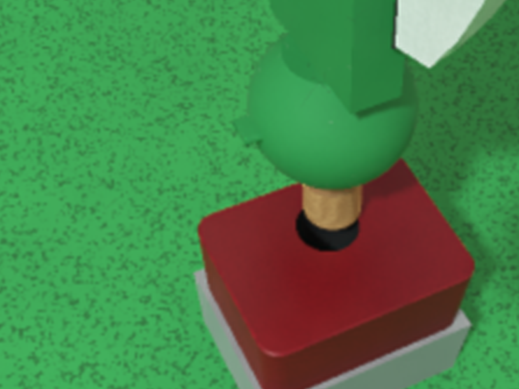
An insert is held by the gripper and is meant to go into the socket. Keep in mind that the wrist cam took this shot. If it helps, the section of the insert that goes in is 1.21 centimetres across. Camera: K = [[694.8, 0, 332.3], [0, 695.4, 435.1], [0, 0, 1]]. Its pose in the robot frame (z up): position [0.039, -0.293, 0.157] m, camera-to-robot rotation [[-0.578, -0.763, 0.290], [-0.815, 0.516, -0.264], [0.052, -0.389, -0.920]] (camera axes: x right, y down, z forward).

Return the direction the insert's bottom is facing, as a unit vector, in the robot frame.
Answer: [-0.08, -0.01, -1.00]
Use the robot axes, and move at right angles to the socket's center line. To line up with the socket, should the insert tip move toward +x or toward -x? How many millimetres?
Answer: 2.7 mm -x
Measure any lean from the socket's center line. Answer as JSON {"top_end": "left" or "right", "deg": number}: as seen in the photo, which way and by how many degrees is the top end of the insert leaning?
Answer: {"top_end": "left", "deg": 3}
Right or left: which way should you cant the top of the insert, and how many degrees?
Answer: Right, 3 degrees
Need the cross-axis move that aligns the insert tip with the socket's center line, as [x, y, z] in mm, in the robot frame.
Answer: [-2.7, 3.2, 0.0]
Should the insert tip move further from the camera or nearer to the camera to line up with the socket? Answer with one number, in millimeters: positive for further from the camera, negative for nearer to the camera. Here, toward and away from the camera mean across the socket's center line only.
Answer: -4.1
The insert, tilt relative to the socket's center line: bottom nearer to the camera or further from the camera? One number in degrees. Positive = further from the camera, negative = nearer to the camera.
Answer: -3
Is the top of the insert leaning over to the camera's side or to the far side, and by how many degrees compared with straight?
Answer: To the far side, 3 degrees.
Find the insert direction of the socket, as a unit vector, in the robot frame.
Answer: [0.00, 0.00, -1.00]
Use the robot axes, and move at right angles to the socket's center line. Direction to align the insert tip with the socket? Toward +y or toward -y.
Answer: +y
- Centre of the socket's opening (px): (327, 225)
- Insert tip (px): (332, 208)
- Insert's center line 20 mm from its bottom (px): (332, 129)
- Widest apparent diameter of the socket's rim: 65 px
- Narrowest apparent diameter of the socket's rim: 52 px
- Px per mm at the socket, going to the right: 4.8
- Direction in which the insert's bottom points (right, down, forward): [0.00, 0.44, 0.90]
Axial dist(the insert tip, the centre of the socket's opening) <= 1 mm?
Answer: Yes
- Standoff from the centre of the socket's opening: 0.6 mm
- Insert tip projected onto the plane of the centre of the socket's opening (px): (332, 210)
